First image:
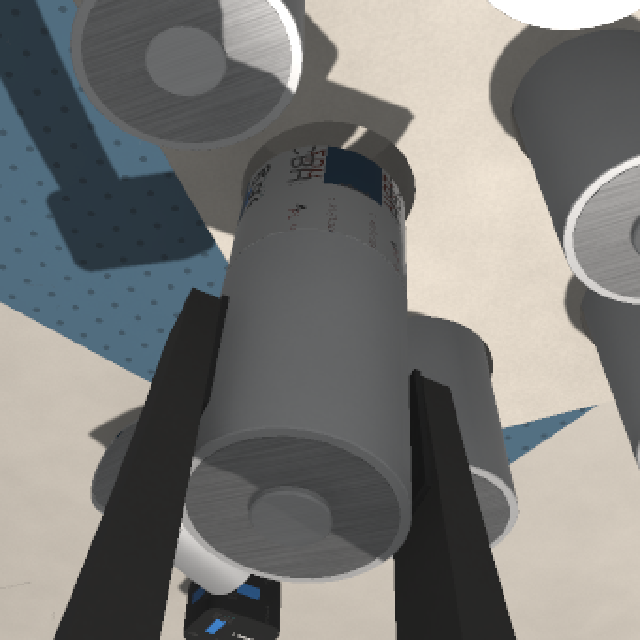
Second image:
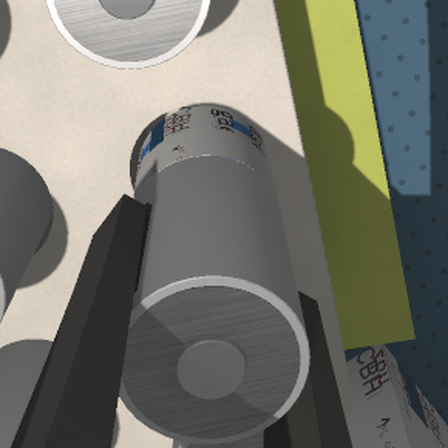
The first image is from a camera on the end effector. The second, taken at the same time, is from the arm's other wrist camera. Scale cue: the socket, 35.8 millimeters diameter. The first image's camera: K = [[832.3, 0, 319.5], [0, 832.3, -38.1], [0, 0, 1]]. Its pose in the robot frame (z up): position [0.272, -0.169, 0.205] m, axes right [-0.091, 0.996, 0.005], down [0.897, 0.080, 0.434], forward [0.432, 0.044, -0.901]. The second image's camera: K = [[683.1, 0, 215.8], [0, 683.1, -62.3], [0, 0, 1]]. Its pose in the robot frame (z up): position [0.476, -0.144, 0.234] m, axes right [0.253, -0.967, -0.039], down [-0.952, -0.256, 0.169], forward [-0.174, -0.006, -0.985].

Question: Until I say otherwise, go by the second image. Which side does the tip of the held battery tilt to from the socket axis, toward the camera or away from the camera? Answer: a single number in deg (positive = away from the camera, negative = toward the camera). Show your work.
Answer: If it were straight, the held battery would be seen about 28° from end-on
It's seen about 31° from end-on
Its rear end leans 31 - 28 = 3° away from the camera, so its tip points toward the camera
Final answer: -3

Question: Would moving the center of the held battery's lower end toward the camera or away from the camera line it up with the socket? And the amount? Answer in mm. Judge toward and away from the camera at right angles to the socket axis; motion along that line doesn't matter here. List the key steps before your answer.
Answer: The second image: tip at (204, 165), socket at (198, 171)
The first image: tip at (323, 211), socket at (328, 192)
Let g be the gap along the axis, d the offset away from the second image's camera, and s the offset to the right in the second image
s ≈ 1.2 mm
In the second image it looks -1.5 mm out along the axis: 0.48 g + 0.88 d - 0.01 s = -1.5
In the first image it looks 3.5 mm out along the axis: 0.66 g - 0.75 d + 0.02 s = 3.5
Solving: g = 2.1 mm, d = -2.8 mm
Final answer: away, 2.8 mm

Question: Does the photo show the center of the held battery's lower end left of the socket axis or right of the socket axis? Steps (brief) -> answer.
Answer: Tip at (204, 165), socket at (198, 171)
Gap along the axis ≈ 2.0 mm
Pushed straight in, it lands at (204, 161)
Its miss has a component of 4.5 px right
Scale that way ≈ 3.92 px/mm
Offset = 4.5 / 3.92 = 1.1 mm
Final answer: right

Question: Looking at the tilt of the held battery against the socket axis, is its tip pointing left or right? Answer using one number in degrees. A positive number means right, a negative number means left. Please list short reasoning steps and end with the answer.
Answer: Tip at (204, 165)
50 mm back along its center line: (209, 314)
If it were straight, that would be at (188, 303)
The difference has a component of 21.9 px right
At about 5.55 px/mm, that's 21.9 / 5.55 = 3.9 mm
Its rear end leans asin(3.9 / 50) = 4° that way, so its tip points left
Final answer: -4
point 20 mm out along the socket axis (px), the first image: (330, 267)
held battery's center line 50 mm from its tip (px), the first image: (299, 437)
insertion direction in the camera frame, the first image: [0.00, -0.43, 0.90]
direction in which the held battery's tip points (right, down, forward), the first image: [0.08, -0.40, 0.91]
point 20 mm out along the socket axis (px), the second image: (193, 215)
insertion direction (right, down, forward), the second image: [0.04, -0.17, 0.98]
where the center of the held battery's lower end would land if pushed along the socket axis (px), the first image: (323, 204)
